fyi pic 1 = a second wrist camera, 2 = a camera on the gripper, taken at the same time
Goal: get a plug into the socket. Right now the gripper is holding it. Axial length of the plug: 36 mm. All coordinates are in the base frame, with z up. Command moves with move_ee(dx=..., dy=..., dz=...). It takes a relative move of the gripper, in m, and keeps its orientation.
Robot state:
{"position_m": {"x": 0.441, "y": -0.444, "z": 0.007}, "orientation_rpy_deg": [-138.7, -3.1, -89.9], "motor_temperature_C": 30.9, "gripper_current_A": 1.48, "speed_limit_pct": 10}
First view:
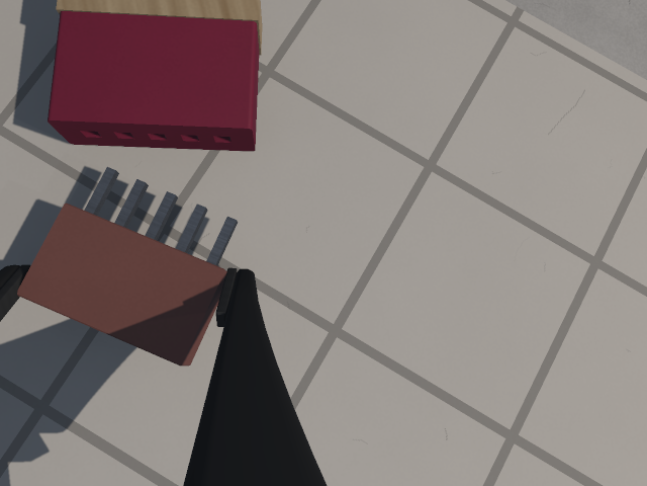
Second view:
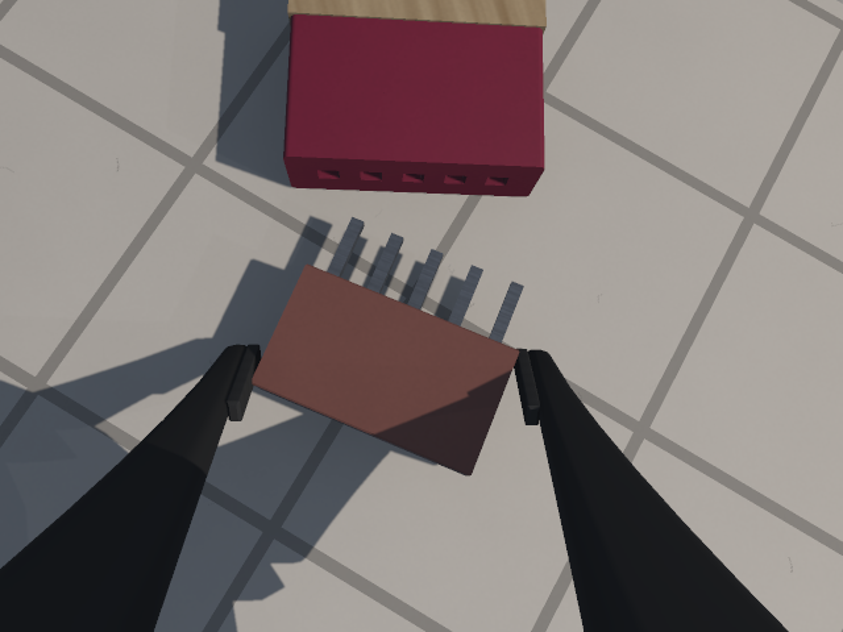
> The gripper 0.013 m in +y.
move_ee(dx=0.000, dy=0.013, dz=0.000)
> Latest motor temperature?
30.9 C
